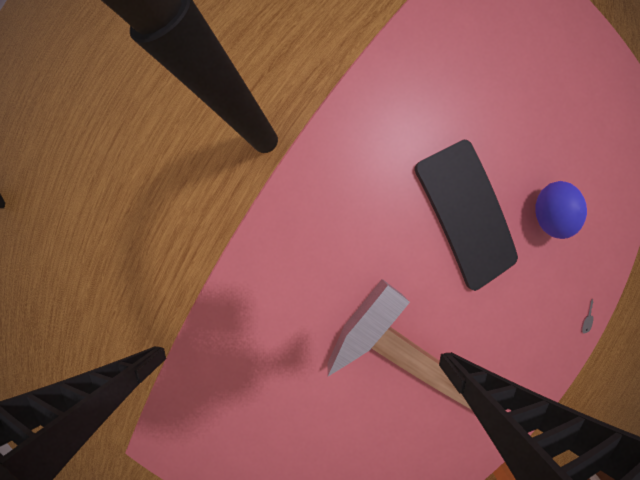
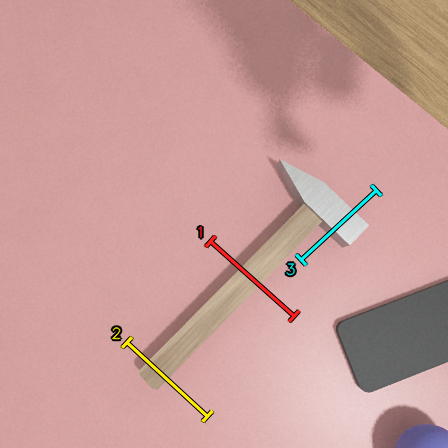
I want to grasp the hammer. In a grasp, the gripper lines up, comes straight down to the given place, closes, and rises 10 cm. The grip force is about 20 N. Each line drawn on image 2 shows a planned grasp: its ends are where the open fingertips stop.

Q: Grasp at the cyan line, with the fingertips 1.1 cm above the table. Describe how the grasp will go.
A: It's held firmly, and lifts cleanly.
